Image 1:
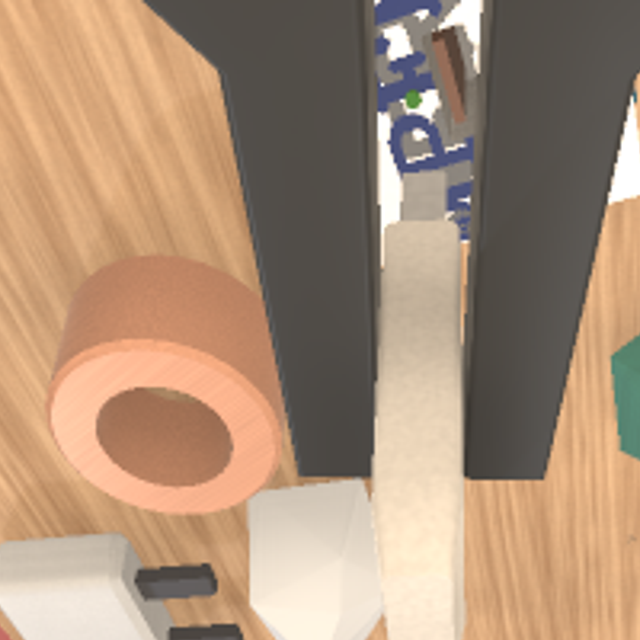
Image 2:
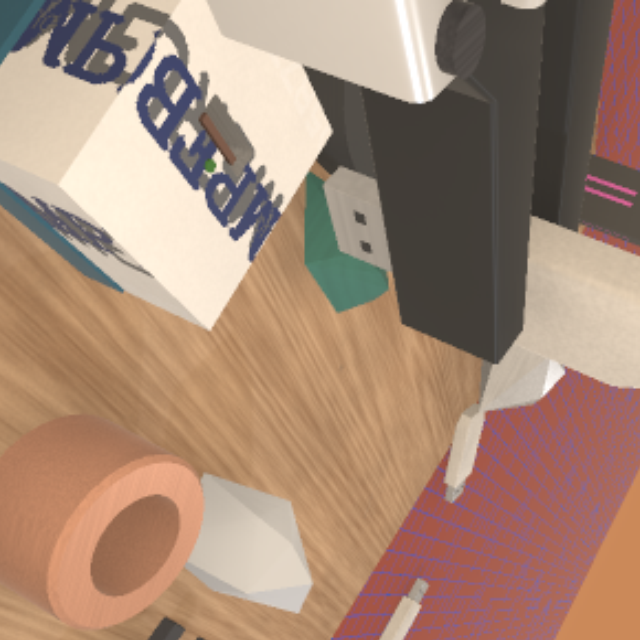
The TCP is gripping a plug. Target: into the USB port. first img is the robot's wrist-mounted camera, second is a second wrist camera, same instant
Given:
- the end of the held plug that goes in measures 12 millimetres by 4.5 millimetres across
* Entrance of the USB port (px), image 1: (457, 84)
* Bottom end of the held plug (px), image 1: (426, 224)
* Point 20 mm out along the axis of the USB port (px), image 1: (458, 193)
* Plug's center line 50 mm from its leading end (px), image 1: (421, 601)
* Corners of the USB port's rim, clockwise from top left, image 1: (420, 36), (463, 21), (491, 130), (451, 142)
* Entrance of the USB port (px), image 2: (227, 137)
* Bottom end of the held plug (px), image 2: (339, 209)
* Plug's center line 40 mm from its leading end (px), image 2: (586, 309)
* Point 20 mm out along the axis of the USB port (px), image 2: (335, 179)
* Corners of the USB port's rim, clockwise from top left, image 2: (215, 92), (253, 152), (237, 178), (197, 119)
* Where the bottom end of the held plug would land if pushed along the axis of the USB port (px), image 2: (216, 160)
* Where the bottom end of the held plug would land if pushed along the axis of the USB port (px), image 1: (427, 100)

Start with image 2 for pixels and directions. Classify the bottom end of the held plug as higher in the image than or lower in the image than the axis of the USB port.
Lower

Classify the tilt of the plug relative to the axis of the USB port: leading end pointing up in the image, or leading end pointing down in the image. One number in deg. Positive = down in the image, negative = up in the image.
0

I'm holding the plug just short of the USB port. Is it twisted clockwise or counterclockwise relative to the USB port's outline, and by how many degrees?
Clockwise, 15 degrees.

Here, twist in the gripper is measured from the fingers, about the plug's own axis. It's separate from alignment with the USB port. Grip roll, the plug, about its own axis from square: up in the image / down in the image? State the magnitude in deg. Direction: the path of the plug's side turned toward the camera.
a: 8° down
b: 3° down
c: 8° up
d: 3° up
b

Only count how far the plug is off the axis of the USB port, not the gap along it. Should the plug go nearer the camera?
No

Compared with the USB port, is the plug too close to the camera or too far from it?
Too close

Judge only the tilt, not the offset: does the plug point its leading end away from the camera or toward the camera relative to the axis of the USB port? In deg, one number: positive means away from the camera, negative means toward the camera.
0

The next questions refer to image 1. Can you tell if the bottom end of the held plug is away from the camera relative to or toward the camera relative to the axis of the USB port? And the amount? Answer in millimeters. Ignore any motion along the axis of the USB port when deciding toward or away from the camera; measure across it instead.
Away, 1.7 mm

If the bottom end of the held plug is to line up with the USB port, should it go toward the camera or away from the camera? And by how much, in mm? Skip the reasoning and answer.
Toward, 1.7 mm
